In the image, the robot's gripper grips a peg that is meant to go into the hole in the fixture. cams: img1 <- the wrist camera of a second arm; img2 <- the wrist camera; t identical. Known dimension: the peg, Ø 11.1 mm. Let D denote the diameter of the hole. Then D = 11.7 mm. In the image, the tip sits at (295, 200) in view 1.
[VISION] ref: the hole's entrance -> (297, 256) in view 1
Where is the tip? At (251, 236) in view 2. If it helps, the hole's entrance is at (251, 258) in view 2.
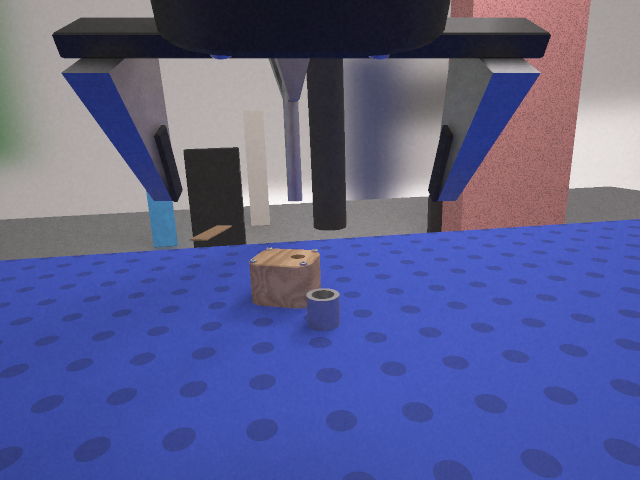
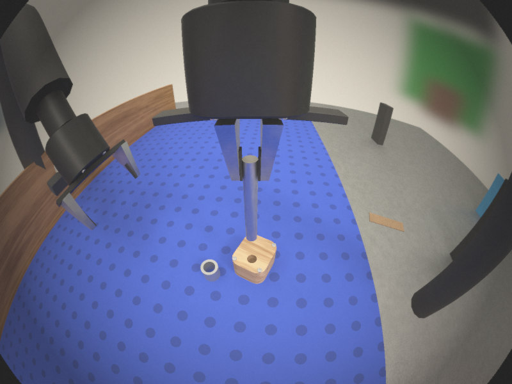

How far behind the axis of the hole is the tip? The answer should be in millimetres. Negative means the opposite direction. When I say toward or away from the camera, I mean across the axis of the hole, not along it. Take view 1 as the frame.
0.0
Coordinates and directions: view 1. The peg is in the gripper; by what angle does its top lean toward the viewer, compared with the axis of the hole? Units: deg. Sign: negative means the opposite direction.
0.1
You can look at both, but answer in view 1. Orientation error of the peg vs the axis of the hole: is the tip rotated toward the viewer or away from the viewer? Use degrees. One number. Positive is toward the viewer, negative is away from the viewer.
-0.1
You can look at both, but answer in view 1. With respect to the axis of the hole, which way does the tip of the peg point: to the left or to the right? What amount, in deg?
0.0°
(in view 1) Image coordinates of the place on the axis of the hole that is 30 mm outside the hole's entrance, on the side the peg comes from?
(296, 219)
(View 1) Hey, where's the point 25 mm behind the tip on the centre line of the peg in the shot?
(293, 167)
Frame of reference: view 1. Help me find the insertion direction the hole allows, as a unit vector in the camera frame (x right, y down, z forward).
[0.04, 0.97, 0.24]
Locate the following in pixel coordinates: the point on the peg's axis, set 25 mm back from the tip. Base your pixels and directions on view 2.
(251, 220)
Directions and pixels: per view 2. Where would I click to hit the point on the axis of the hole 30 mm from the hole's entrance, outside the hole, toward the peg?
(251, 245)
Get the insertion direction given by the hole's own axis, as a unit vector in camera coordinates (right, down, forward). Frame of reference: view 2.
[0.00, 0.75, 0.66]
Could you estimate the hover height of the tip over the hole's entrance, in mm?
44.9 mm
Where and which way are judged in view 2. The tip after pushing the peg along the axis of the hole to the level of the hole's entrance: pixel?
(251, 258)
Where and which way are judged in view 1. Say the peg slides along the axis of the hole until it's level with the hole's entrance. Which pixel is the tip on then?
(297, 256)
